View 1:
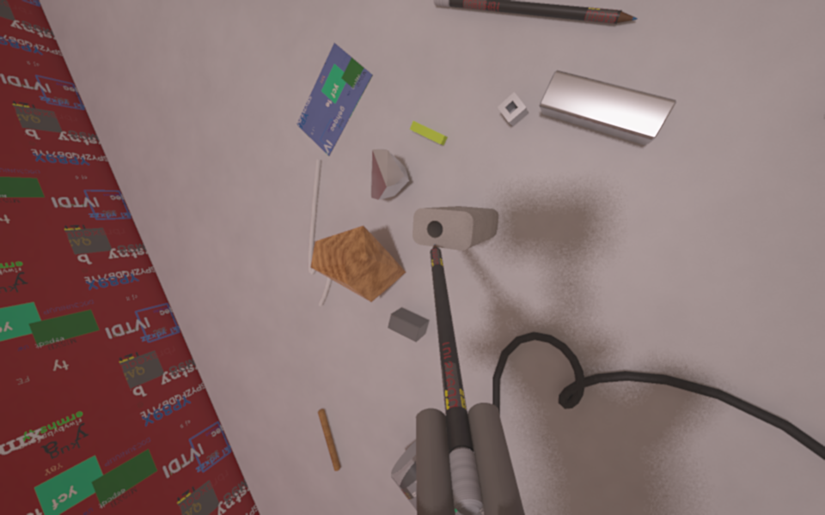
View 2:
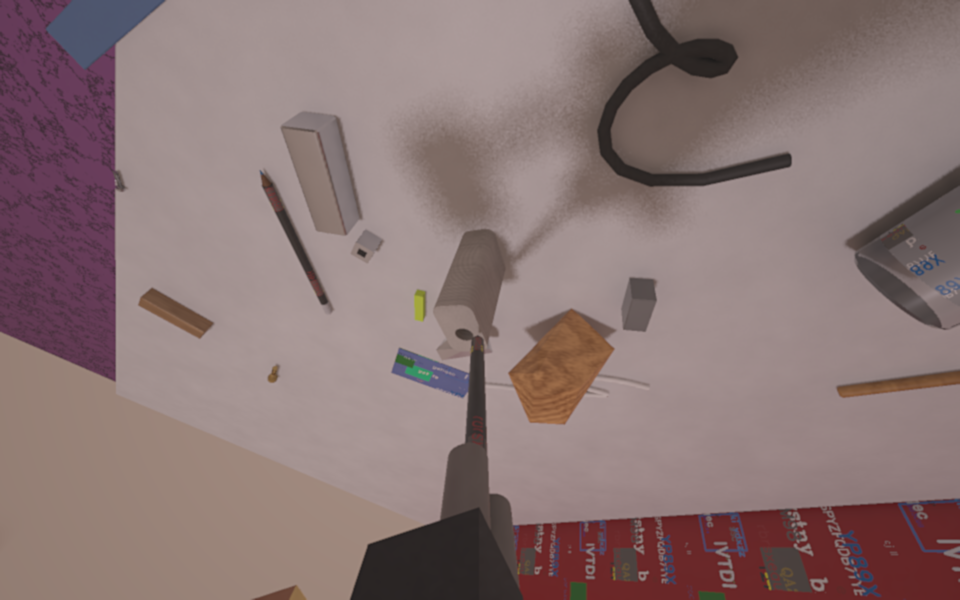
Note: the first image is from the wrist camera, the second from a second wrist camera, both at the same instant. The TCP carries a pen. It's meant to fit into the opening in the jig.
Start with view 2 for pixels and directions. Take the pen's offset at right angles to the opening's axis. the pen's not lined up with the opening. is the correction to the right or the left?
to the left

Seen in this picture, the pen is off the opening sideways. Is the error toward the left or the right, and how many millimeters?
Toward the right, 7.6 mm

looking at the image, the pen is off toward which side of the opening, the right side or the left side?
the right side

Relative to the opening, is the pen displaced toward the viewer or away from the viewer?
Toward the viewer

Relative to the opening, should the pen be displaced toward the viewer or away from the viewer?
Away from the viewer

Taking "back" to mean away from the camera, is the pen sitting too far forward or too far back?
too far forward

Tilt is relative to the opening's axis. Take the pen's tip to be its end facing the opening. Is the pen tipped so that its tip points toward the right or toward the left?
Its tip points toward the left.

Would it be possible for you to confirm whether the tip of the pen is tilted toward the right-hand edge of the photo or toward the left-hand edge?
It is tilted toward the left-hand edge.

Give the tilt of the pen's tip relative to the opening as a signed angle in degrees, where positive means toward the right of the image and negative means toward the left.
-4°

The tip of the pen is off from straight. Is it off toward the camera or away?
away

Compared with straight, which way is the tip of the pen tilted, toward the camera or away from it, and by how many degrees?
Away from the camera, 33°
